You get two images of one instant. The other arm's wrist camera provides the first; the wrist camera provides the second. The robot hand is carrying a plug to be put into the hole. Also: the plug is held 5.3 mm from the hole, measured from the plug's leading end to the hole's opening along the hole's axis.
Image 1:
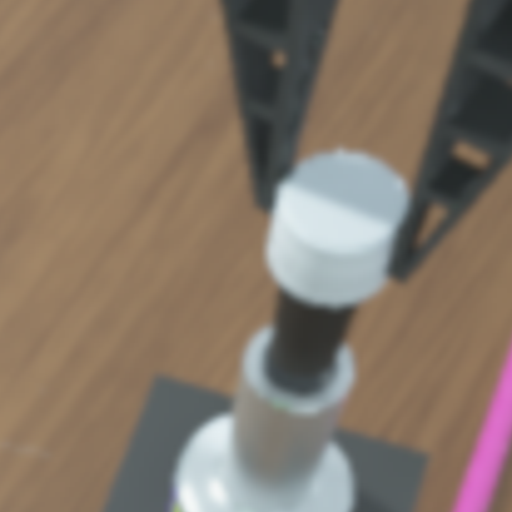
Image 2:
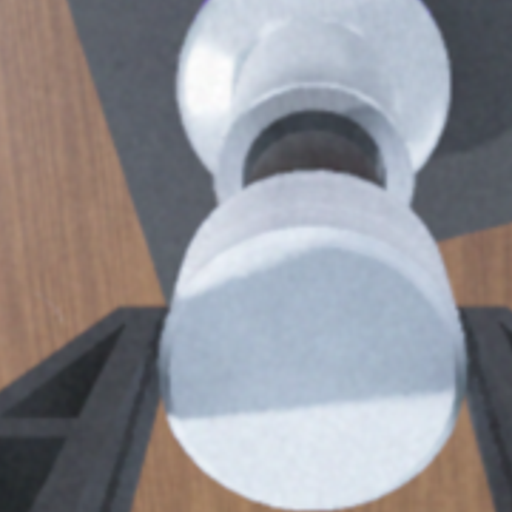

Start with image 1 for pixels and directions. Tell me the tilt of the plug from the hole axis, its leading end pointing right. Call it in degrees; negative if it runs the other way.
0
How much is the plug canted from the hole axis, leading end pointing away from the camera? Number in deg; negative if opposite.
0
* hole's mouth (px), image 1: [299, 363]
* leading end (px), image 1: [303, 348]
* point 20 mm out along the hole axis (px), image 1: [317, 302]
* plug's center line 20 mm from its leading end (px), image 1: [321, 285]
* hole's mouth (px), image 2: [314, 180]
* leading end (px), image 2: [314, 195]
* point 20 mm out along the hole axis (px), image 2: [314, 239]
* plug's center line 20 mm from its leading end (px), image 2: [313, 261]
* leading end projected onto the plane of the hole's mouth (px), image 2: [314, 180]
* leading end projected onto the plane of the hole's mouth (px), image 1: [299, 364]
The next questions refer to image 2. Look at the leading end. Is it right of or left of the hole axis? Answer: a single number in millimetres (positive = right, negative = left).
0.0
